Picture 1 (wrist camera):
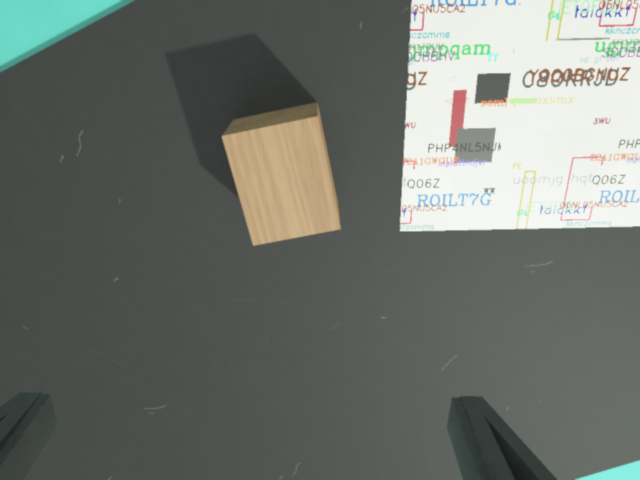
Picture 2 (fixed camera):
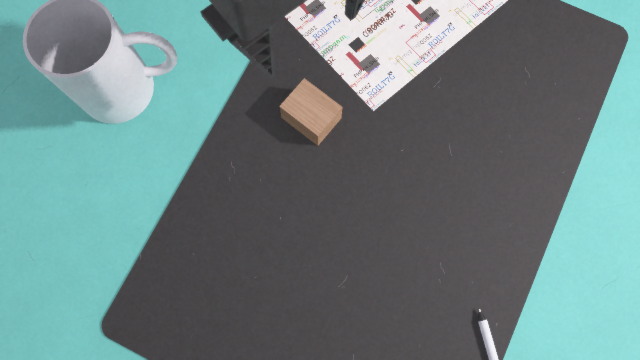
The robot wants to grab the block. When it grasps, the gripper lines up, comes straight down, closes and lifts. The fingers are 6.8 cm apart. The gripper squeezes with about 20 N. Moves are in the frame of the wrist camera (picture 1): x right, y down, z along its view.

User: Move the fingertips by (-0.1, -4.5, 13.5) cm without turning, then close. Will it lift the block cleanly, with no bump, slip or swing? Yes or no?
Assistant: Yes

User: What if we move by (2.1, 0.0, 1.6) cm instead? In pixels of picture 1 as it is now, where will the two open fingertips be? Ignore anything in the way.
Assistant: (198, 381) and (528, 384)
